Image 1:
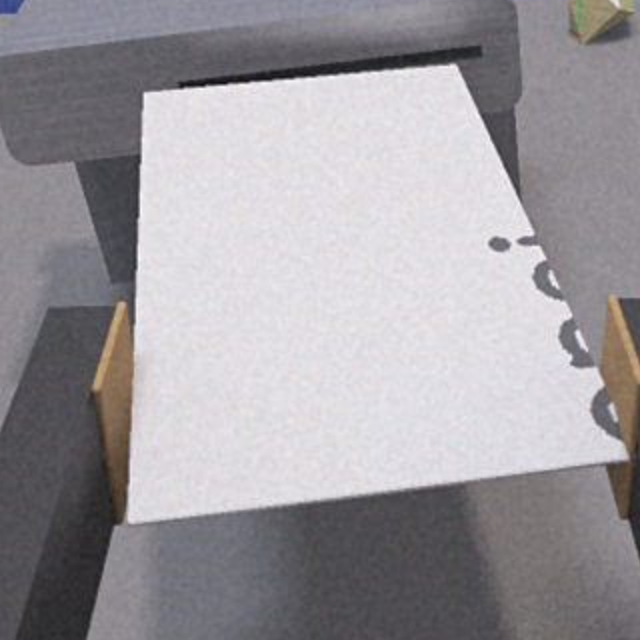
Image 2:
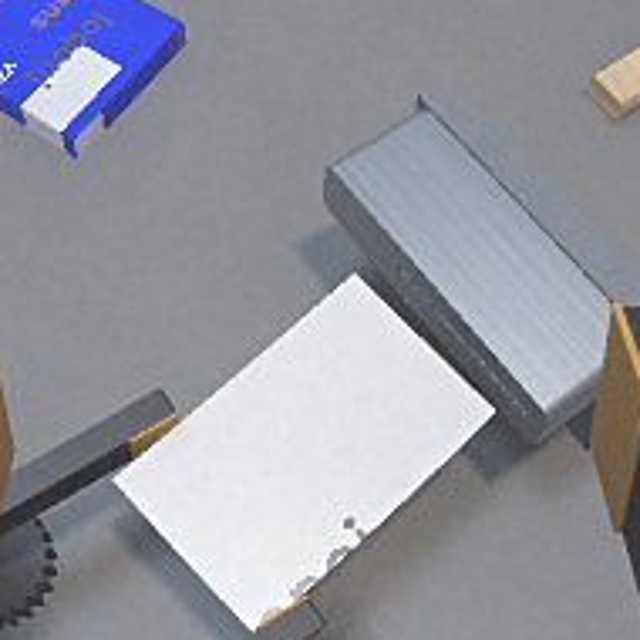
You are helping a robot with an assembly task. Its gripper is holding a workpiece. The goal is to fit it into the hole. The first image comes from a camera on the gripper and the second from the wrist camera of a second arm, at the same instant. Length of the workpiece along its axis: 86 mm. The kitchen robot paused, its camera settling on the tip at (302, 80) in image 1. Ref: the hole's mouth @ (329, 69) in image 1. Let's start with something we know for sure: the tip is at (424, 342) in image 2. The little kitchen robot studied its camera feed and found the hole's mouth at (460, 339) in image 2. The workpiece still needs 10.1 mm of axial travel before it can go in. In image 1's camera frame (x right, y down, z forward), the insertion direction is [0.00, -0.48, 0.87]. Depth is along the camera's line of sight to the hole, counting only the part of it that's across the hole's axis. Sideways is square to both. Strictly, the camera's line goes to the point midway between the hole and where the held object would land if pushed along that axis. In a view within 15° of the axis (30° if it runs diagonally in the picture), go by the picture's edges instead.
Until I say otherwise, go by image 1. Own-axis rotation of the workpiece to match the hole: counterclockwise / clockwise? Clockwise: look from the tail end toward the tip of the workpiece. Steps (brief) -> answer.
Across its tip, its midline runs from (152, 94) to (447, 67)
Matched to the hole, that would run from (155, 108) to (447, 53)
So it's rolled about 6° clockwise
Final answer: Counterclockwise
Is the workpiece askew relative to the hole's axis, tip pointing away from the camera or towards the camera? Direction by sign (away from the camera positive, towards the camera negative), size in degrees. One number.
-1
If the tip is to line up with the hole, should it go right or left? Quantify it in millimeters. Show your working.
Tip at (302, 80), hole at (329, 69)
Gap along the axis ≈ 10.1 mm
Pushed straight in, it lands at (304, 53)
Its miss has a component of 25.9 px left
Scale that way ≈ 5.51 px/mm
Offset = 25.9 / 5.51 = 4.7 mm
Final answer: 4.7 mm right
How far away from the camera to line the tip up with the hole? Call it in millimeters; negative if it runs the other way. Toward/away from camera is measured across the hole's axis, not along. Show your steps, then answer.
Image 1: tip at (302, 80), hole at (329, 69)
Image 2: tip at (424, 342), hole at (460, 339)
Let g be the gap along the axis, d the offset away from image 1's camera, and s the offset to the right in image 1
s ≈ -4.7 mm
In image 1 it looks 1.9 mm out along the axis: 0.48 g + 0.88 d + 0.02 s = 1.9
In image 2 it looks 8.5 mm out along the axis: 0.94 g + 0.35 d - 0.03 s = 8.5
Solving: g = 10.1 mm, d = -3.2 mm
Final answer: +3.2
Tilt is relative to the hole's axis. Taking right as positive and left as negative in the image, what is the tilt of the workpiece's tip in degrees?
-8°
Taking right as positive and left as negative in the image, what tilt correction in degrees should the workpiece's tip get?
8°
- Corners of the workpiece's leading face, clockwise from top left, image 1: (152, 91), (447, 65), (447, 69), (153, 96)
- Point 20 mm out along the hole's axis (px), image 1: (327, 127)
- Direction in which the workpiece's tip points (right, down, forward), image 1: [-0.13, -0.50, 0.86]
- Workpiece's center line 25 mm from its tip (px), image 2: (357, 403)
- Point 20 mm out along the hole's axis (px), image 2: (403, 379)
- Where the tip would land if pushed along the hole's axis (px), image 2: (453, 322)
